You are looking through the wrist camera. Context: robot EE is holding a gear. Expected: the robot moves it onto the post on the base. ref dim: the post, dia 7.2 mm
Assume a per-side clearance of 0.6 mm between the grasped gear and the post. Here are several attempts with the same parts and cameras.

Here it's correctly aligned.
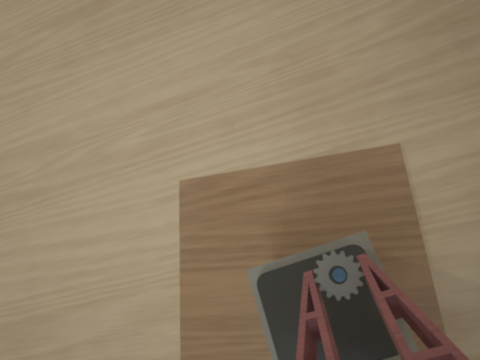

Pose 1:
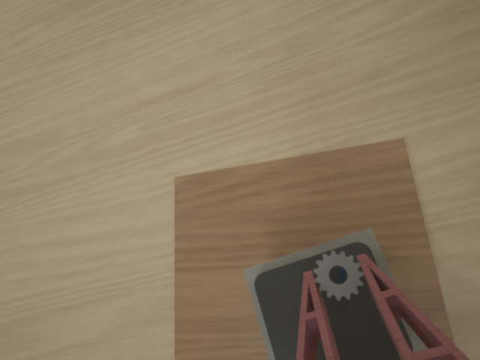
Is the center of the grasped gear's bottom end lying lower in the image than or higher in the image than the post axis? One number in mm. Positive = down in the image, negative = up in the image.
0.2
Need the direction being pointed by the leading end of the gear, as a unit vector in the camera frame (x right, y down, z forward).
[0.29, 0.28, 0.91]

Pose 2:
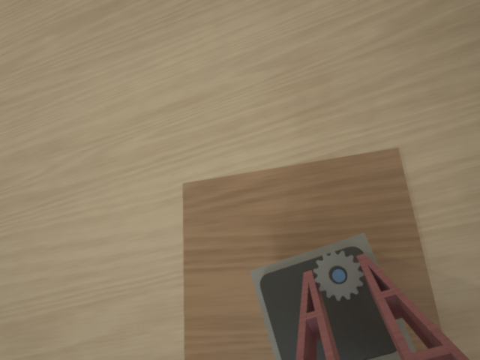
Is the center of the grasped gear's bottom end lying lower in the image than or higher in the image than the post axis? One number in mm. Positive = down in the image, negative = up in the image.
-0.3
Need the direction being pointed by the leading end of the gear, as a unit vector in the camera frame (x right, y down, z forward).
[0.30, 0.28, 0.91]

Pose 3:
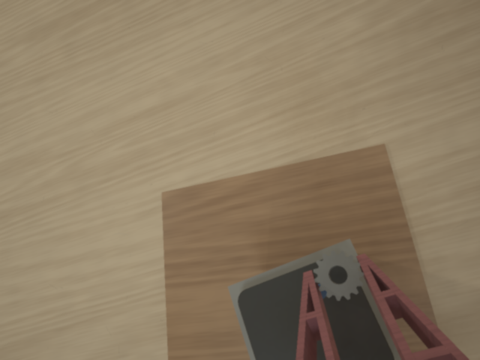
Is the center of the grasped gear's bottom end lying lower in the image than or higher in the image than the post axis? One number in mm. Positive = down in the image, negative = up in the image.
-8.4
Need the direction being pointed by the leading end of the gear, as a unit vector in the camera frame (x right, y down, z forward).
[0.30, 0.27, 0.91]

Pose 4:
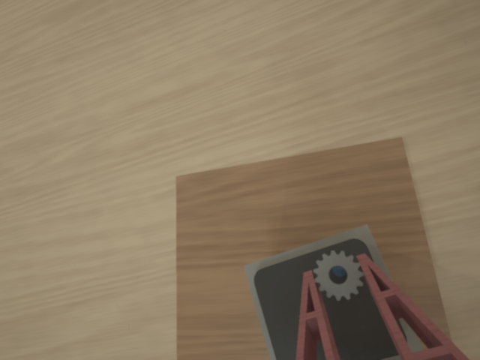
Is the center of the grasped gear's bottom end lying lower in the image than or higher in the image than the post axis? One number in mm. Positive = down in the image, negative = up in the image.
2.8
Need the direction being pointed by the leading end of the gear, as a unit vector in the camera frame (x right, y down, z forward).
[0.30, 0.27, 0.91]

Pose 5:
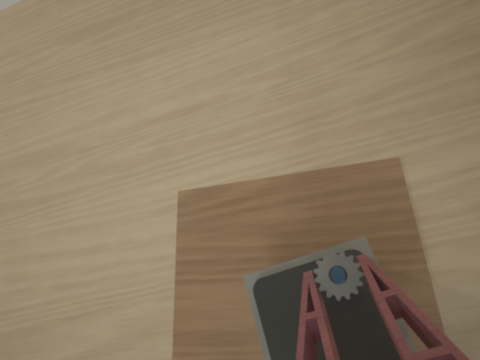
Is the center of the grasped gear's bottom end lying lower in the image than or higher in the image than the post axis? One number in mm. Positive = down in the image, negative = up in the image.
1.4
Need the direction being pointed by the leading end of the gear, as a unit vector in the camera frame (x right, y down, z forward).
[0.30, 0.27, 0.91]

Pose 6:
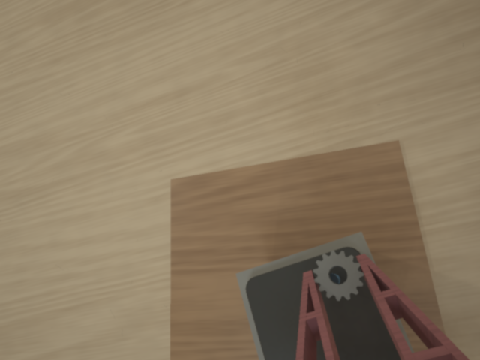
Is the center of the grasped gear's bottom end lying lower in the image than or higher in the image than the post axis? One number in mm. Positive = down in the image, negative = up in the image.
-2.8
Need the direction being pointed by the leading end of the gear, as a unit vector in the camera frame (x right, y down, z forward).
[0.30, 0.27, 0.91]

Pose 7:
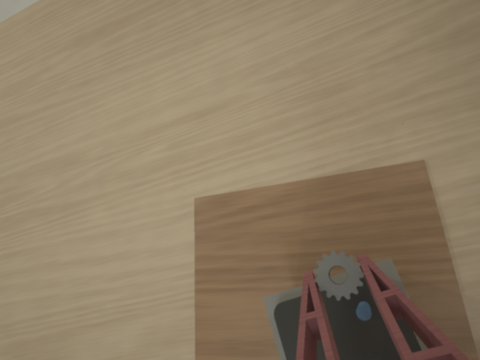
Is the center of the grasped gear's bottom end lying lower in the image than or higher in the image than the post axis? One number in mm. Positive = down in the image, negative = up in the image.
-18.0
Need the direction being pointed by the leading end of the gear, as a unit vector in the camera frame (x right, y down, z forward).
[0.30, 0.27, 0.91]
